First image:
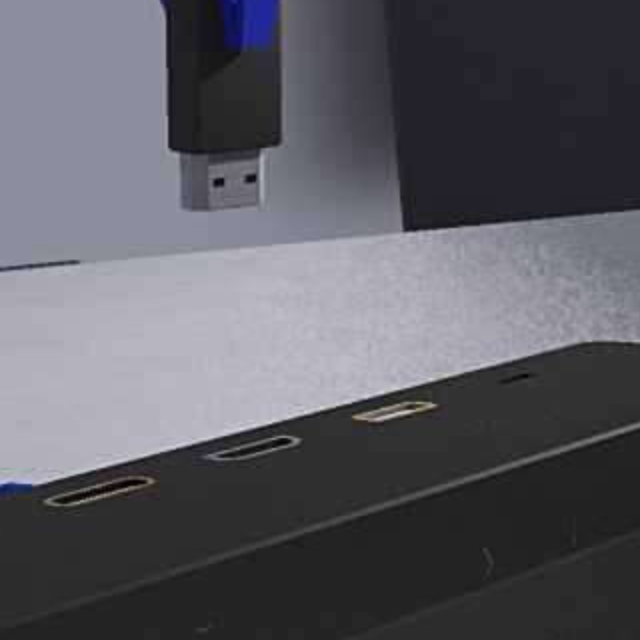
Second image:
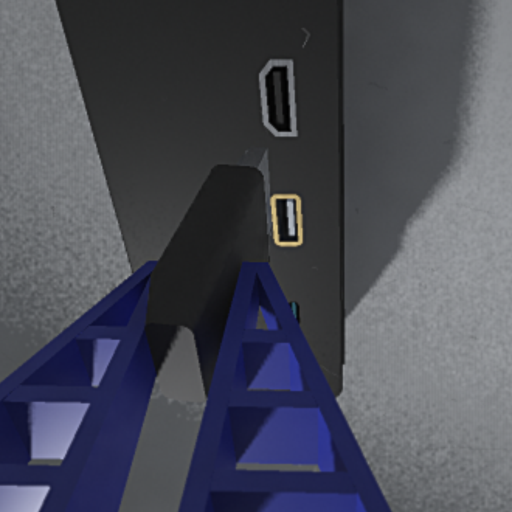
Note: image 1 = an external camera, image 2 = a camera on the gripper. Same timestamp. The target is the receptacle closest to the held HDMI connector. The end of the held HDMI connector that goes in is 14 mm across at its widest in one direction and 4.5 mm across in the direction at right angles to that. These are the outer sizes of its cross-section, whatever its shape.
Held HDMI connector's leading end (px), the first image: (226, 206)
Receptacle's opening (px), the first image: (257, 448)
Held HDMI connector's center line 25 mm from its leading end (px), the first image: (224, 43)
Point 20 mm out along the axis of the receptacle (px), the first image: (244, 324)
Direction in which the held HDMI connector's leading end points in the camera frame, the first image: [0.02, 0.98, 0.21]
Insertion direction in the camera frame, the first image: [0.10, 0.99, 0.12]
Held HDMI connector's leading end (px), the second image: (256, 186)
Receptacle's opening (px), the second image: (278, 99)
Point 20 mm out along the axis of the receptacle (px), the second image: (268, 142)
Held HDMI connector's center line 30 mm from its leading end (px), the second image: (200, 310)
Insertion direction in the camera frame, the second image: [0.02, -0.64, 0.77]
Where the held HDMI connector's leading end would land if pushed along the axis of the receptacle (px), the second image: (277, 93)
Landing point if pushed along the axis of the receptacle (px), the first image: (251, 450)
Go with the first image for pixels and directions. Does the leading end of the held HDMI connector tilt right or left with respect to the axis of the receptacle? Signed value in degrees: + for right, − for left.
-5
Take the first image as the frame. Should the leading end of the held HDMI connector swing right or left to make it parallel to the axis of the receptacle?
Right
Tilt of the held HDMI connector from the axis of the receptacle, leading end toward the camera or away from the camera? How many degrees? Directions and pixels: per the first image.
Away, 5°
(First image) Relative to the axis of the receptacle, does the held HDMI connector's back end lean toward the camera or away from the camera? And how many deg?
Toward, 5°
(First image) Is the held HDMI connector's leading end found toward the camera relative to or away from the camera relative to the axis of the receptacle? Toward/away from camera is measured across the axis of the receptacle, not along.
Toward
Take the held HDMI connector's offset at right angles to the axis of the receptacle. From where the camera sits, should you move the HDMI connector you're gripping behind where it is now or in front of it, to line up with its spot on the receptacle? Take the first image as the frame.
Behind
